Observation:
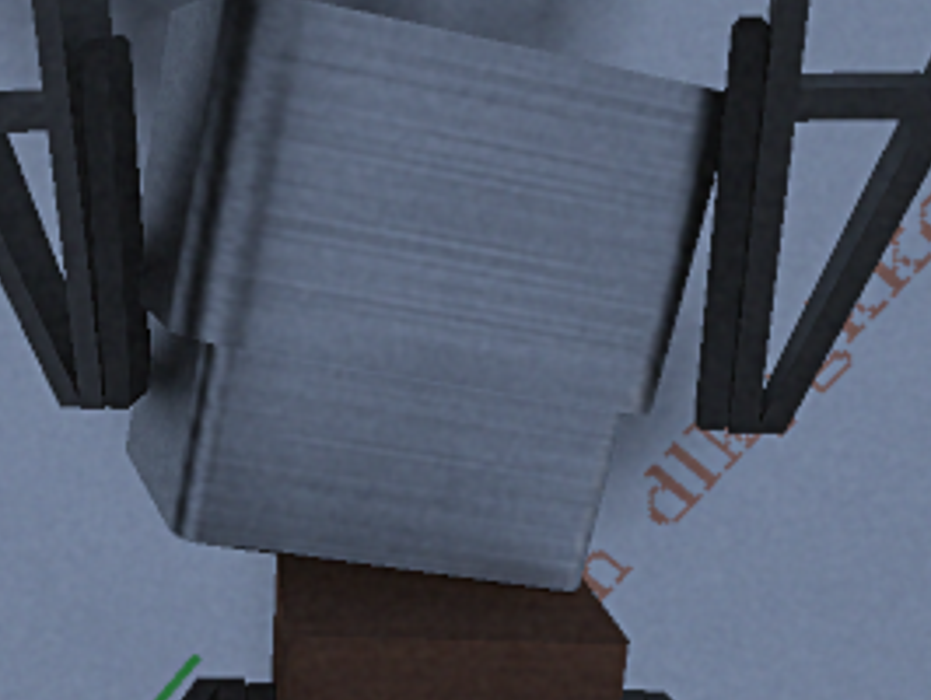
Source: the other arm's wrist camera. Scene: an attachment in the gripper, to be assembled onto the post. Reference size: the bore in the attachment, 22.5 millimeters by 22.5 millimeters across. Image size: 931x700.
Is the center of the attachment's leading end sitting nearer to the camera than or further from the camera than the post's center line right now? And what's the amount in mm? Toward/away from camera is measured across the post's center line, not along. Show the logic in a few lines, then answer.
Leading end at x=334, y=516, post at x=438, y=589
Gap along the axis ≈ 2.5 mm
Pushed straight on, it lands at x=332, y=548
Its miss has a component of 35.3 px further from the camera
Scale that way ≈ 3.73 px/mm
Offset = 35.3 / 3.73 = 9.5 mm
=> further, 9.5 mm
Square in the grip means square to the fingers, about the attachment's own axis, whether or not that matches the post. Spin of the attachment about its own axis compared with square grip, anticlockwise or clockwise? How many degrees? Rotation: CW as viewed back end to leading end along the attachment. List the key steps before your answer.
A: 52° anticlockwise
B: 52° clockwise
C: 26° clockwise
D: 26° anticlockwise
Across its leading end, its midline runs from x=143, y=489 to x=514, y=542
Square in the fingers, that would run from x=152, y=473 to x=525, y=562
So it's rolled about 26° anticlockwise
=> D
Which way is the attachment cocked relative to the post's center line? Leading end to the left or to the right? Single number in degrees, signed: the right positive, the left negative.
-8
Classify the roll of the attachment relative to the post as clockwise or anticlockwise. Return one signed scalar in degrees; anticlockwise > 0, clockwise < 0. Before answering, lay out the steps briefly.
Across its leading end, its midline runs from x=143, y=489 to x=514, y=542
Matched to the post, that would run from x=142, y=482 to x=523, y=551
So it's rolled about 10° anticlockwise
=> 10
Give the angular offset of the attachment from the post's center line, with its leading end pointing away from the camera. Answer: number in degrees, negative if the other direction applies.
-3
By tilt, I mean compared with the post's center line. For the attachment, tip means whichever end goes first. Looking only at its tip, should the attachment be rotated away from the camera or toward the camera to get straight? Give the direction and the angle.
Away from the camera, 3°
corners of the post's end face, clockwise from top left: x=276, y=543, x=563, y=552, x=633, y=645, x=285, y=635
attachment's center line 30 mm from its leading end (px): x=421, y=102
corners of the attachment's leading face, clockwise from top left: x=121, y=448, x=455, y=498, x=587, y=598, x=171, y=541
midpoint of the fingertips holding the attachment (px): x=405, y=409
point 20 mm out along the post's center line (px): x=462, y=299
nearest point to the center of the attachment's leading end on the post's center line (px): x=440, y=556
